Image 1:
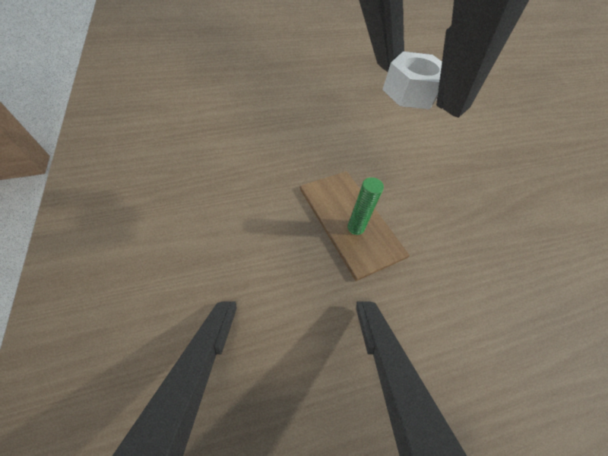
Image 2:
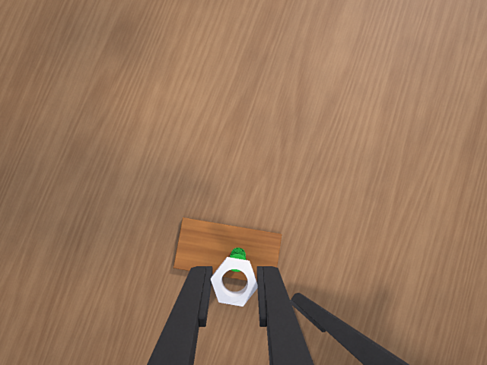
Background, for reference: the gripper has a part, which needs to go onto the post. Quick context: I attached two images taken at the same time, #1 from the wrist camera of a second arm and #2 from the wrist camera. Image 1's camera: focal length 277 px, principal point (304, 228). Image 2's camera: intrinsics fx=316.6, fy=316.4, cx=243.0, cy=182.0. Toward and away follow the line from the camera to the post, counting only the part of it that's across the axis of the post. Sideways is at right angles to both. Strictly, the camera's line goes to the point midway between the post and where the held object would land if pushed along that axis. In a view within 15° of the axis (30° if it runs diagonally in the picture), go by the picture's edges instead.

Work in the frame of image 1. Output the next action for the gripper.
It's lined up and straight, so push it straight on.
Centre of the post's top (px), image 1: (373, 184)
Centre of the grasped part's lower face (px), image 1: (410, 93)
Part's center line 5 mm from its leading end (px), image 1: (417, 78)
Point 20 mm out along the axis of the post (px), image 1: (387, 149)
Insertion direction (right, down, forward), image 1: [-0.07, 0.55, 0.83]
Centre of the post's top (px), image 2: (237, 263)
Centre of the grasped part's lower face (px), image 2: (234, 278)
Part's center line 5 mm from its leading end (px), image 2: (234, 281)
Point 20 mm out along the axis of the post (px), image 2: (236, 269)
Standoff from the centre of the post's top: 43.0 mm
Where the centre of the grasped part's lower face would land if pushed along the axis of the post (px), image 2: (237, 262)
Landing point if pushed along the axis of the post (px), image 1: (373, 184)
